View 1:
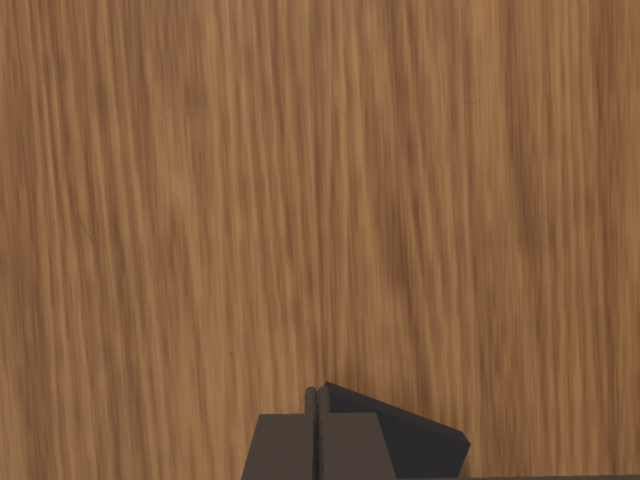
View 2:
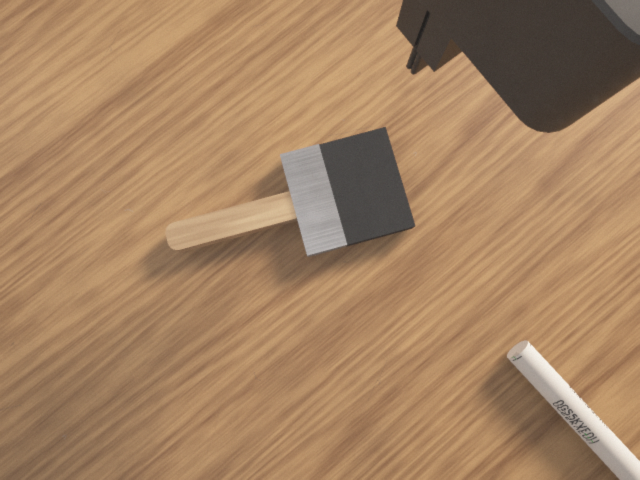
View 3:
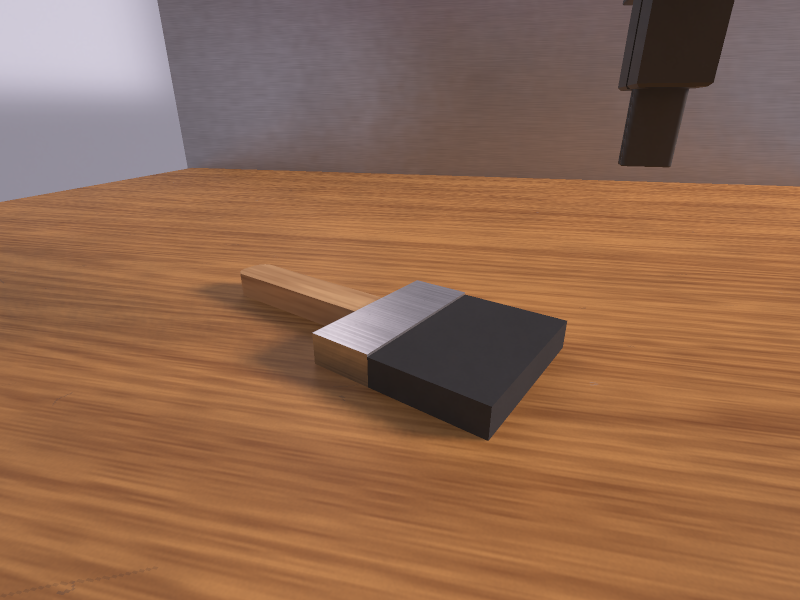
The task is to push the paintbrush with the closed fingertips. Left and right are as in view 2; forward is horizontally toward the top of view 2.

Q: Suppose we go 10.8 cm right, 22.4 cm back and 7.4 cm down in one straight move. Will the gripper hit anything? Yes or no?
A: Yes
